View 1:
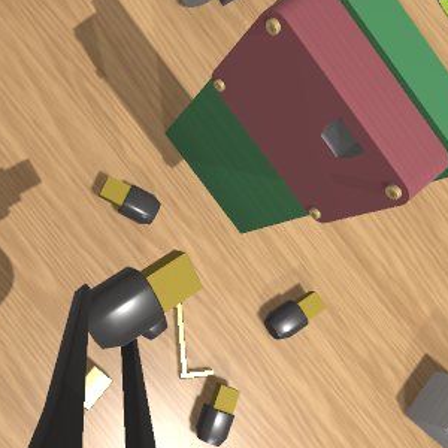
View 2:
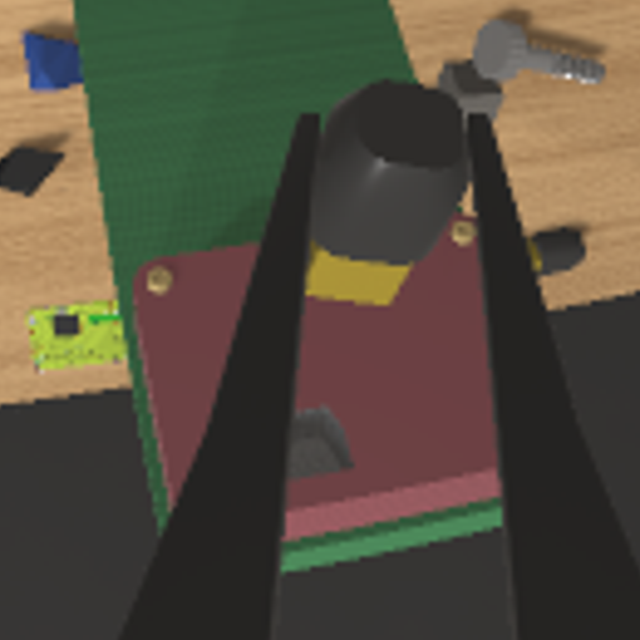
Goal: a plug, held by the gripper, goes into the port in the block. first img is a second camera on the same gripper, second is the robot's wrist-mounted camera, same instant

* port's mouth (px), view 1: [340, 141]
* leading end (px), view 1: [185, 267]
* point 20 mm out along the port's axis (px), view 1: [295, 178]
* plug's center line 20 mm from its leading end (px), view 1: [132, 301]
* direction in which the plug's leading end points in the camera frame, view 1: [0.83, -0.52, 0.19]
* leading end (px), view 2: [345, 261]
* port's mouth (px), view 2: [311, 442]
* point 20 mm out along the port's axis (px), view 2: [319, 398]
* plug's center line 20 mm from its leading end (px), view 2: [380, 189]
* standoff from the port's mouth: 66 mm
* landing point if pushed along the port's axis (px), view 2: [311, 438]
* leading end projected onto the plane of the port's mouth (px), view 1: [338, 141]

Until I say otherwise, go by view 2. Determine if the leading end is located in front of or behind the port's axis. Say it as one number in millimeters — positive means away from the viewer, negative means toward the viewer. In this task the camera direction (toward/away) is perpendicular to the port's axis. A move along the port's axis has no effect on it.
1

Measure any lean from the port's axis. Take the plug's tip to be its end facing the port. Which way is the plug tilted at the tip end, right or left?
Left

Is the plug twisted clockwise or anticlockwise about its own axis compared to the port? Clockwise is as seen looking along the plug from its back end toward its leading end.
clockwise

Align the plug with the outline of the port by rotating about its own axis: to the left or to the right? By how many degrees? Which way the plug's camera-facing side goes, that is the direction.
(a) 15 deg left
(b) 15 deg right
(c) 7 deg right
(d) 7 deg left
b

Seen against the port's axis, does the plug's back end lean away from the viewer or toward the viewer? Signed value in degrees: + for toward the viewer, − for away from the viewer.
1
